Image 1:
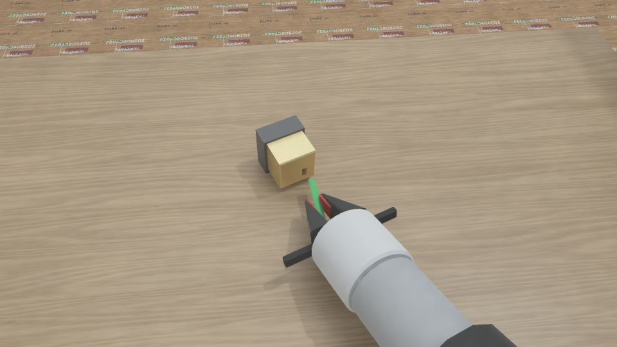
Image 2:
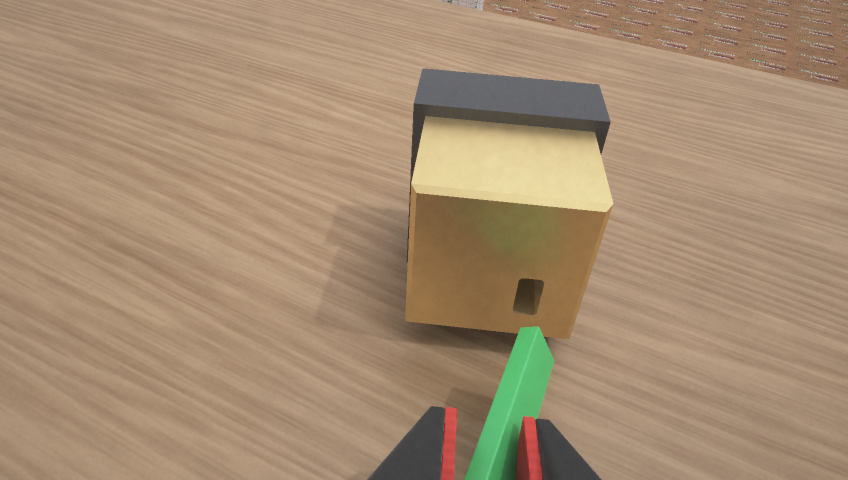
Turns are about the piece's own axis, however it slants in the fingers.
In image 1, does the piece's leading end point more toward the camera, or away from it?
Away

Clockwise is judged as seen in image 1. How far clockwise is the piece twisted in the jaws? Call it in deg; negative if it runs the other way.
-30
